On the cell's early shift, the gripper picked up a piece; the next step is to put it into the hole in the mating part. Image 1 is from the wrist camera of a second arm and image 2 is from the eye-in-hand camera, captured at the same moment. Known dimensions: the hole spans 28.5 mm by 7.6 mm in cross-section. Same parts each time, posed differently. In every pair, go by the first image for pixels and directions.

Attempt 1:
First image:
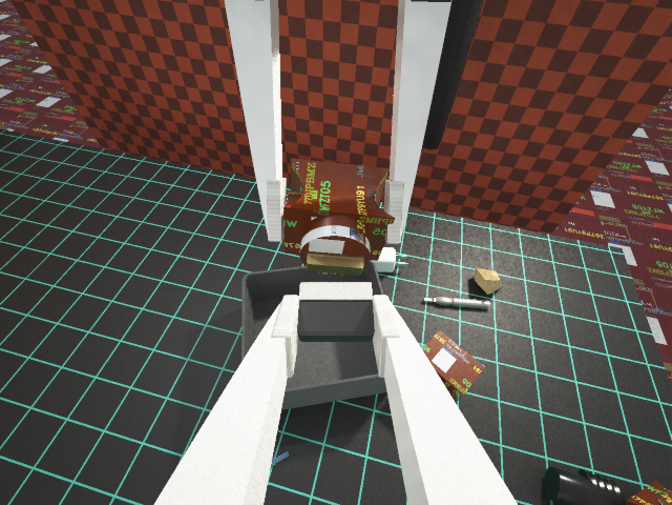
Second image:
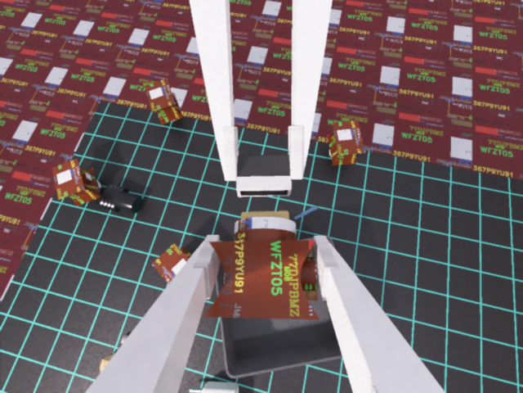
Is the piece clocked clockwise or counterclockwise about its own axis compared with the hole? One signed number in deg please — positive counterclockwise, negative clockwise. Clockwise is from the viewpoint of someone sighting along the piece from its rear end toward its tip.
7

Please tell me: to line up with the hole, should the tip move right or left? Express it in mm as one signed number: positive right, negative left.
0.6

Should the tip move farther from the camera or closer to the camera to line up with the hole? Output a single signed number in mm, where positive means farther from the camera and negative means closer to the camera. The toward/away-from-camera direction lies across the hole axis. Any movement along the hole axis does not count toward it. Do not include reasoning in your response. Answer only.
-3.4

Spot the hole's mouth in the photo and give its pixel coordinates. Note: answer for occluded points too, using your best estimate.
[335, 287]

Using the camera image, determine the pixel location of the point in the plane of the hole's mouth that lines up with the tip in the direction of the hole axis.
[334, 290]

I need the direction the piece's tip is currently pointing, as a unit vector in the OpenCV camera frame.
[-0.02, 0.82, -0.57]

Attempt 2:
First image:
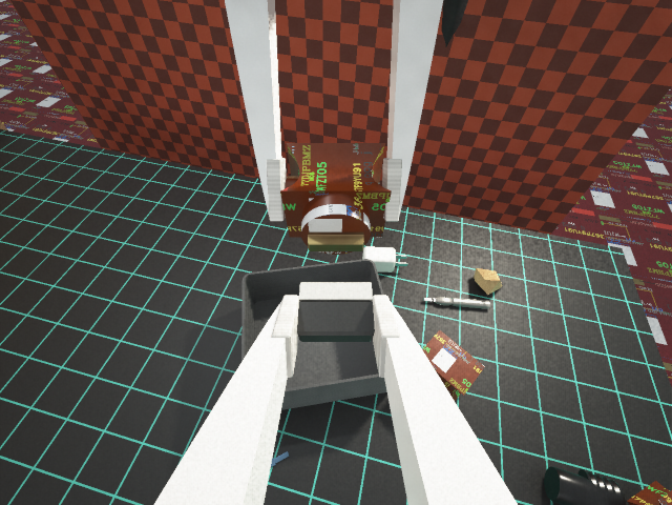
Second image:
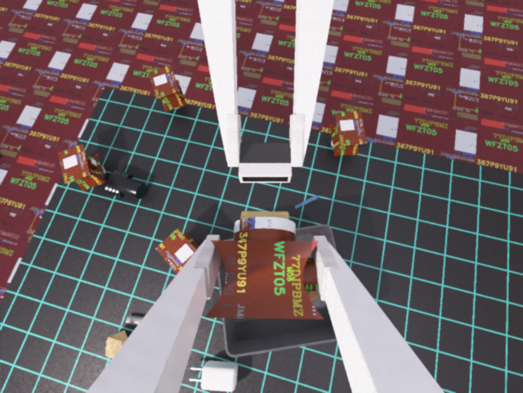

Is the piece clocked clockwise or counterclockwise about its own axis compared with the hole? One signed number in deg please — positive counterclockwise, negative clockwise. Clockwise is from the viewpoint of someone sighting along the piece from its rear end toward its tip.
0

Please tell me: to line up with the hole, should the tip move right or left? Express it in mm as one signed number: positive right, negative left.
0.0

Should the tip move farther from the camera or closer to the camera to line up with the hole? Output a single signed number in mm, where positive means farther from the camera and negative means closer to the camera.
0.0

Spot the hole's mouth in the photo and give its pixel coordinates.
[335, 287]

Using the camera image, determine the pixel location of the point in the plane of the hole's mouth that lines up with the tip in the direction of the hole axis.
[335, 287]

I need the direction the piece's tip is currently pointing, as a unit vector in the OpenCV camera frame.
[0.00, 0.84, -0.54]

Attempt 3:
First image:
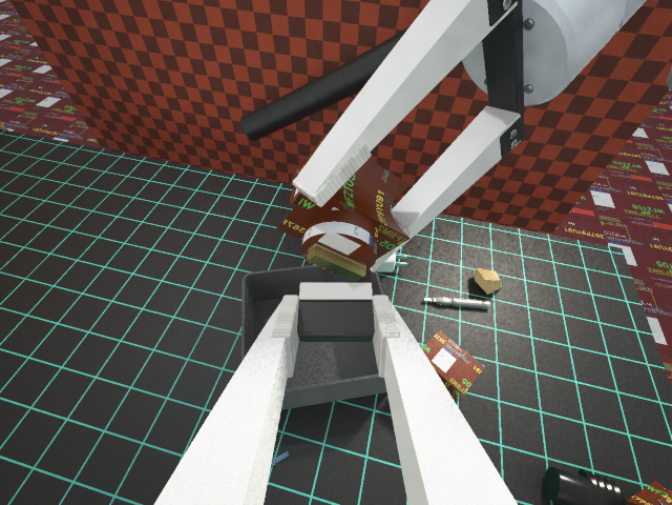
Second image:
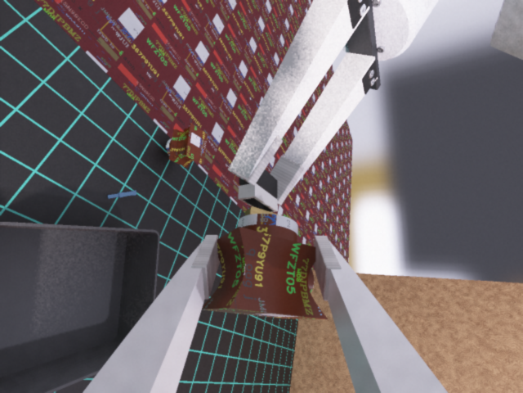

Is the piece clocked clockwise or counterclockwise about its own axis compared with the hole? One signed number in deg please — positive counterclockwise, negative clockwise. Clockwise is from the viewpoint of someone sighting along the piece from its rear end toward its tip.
32

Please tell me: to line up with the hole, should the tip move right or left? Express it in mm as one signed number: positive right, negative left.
-0.3

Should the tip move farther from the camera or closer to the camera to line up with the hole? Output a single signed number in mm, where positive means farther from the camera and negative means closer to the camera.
6.5

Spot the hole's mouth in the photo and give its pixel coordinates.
[335, 287]

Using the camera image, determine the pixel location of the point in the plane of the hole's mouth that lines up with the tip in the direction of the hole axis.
[336, 281]

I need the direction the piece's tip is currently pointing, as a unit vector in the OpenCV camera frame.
[-0.13, 0.83, -0.54]
